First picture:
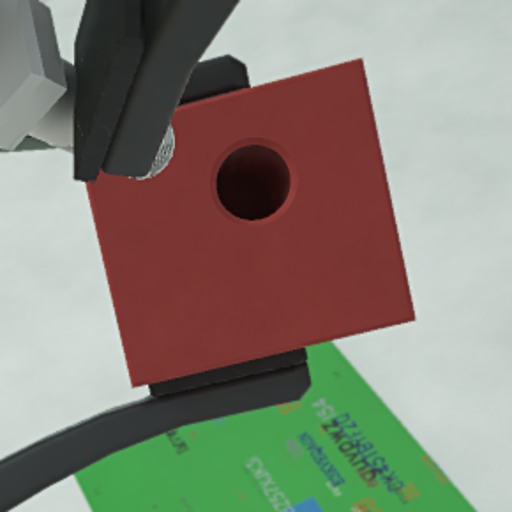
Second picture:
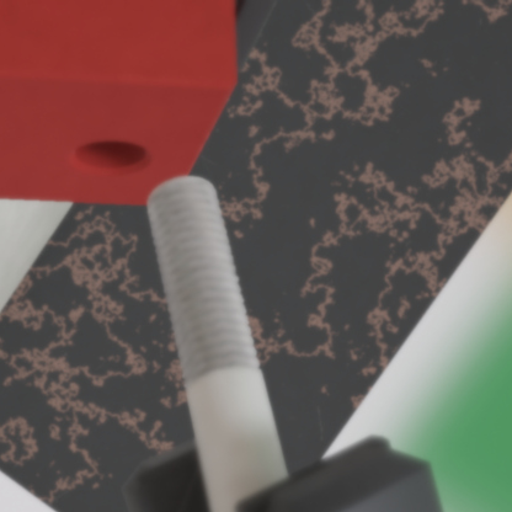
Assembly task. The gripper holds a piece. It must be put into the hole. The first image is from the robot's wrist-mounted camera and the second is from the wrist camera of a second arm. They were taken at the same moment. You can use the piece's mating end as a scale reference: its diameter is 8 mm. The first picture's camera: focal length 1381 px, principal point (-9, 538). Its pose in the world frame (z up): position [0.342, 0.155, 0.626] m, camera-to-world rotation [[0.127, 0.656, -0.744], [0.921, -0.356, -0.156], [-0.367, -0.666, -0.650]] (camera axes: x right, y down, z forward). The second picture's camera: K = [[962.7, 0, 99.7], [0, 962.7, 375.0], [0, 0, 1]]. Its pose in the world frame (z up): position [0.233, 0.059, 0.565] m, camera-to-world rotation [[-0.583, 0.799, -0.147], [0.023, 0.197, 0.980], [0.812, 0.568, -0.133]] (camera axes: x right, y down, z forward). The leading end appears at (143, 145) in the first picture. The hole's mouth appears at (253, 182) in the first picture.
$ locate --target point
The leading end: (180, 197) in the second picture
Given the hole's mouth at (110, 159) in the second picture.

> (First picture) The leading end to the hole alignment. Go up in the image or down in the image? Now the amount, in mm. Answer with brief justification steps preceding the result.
Leading end at (143, 145), hole at (253, 182)
Gap along the axis ≈ 9.8 mm
Pushed straight in, it lands at (143, 156)
Its miss has a component of 26.9 px up in the image
Scale that way ≈ 8.39 px/mm
Offset = 26.9 / 8.39 = 3.2 mm
Answer: Down, 3.2 mm
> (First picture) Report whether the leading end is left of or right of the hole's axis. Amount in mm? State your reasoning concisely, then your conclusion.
Leading end at (143, 145), hole at (253, 182)
Gap along the axis ≈ 9.8 mm
Pushed straight in, it lands at (143, 156)
Its miss has a component of 110.4 px left
Scale that way ≈ 8.25 px/mm
Offset = 110.4 / 8.25 = 13.4 mm
Answer: Left, 13.4 mm
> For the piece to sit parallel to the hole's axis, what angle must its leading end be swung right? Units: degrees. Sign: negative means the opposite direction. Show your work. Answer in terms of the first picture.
Leading end at (143, 145)
30 mm back along its center line: (43, 95)
If it were straight, that would be at (141, 100)
The difference has a component of 99.1 px left
At about 10.5 px/mm, that's 99.1 / 10.5 = 9.4 mm
Its back end leans asin(9.4 / 30) = 18° that way, so its leading end points right
Answer: -18
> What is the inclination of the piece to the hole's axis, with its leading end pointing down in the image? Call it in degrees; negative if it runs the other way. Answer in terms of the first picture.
2
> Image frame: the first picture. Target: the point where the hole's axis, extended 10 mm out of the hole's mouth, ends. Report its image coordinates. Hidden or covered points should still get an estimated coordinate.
(260, 172)
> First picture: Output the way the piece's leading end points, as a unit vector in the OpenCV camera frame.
[0.42, -0.10, 0.90]
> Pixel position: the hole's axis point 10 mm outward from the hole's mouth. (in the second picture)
(111, 234)
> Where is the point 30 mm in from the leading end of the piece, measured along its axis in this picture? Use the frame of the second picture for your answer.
(236, 438)
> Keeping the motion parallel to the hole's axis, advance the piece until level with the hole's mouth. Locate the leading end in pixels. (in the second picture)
(178, 117)
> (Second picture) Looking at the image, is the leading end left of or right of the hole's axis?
Right
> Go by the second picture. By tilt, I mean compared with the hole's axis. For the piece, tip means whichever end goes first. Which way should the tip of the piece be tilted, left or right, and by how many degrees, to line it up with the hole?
Right, 9 degrees
